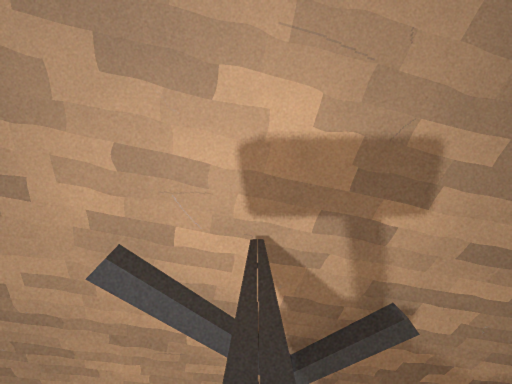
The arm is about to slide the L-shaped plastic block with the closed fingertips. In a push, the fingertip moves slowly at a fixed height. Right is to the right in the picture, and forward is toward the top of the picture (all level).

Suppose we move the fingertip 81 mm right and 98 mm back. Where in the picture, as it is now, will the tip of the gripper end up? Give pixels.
[370, 356]

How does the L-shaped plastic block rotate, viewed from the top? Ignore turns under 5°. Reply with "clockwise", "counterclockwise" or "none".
clockwise

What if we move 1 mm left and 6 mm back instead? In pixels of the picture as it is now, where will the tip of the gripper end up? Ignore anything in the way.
[255, 254]

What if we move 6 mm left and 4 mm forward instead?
[245, 239]

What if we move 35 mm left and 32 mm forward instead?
[177, 186]
